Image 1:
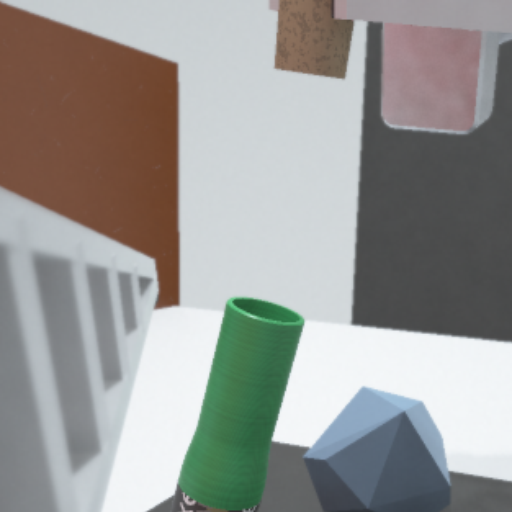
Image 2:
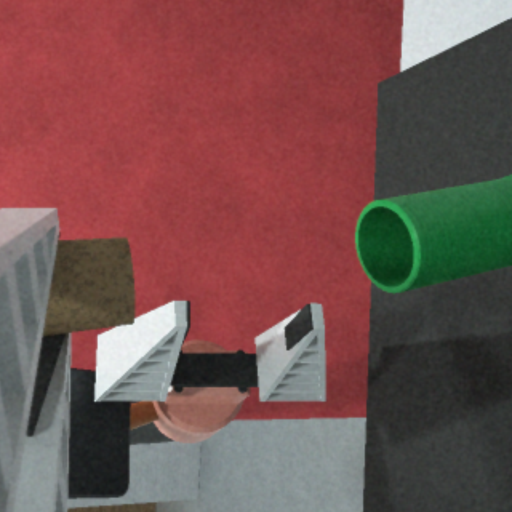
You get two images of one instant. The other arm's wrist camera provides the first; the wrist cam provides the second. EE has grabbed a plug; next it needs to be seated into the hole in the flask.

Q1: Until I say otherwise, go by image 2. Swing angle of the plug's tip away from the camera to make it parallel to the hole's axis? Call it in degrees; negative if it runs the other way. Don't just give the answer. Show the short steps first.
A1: Tip at (129, 280)
10 mm back along its center line: (78, 285)
If it were straight, that would be at (80, 290)
The difference has a component of 0.9 px farther from the camera
At about 0.74 px/mm, that's 0.9 / 0.74 = 1.2 mm
Its tail end leans asin(1.2 / 10) = 7° that way, so its tip points closer to the camera
Final answer: 7
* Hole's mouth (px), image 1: (266, 309)
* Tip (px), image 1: (309, 73)
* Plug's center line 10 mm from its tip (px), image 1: (315, 28)
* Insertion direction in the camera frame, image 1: [-0.27, 0.91, 0.32]
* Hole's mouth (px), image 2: (384, 246)
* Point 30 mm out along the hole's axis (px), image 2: (271, 270)
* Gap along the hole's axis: 60.7 mm
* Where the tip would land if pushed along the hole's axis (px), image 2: (374, 232)
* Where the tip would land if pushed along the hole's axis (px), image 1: (251, 306)
